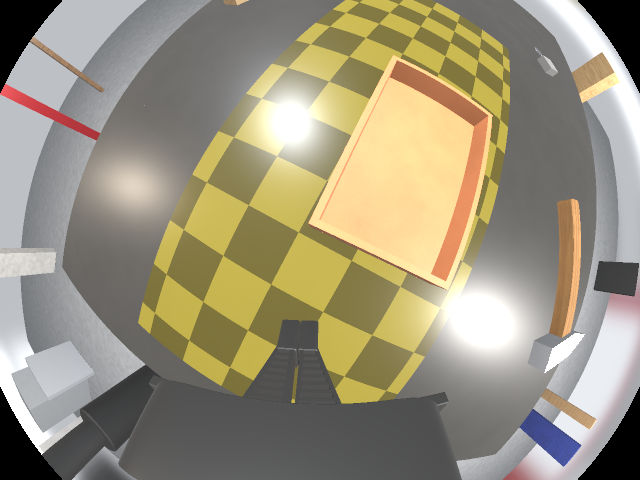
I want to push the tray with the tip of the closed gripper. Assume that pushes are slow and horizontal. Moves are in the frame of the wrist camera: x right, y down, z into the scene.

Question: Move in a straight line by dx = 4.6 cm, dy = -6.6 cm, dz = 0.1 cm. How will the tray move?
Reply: It slides along with almost no turn.
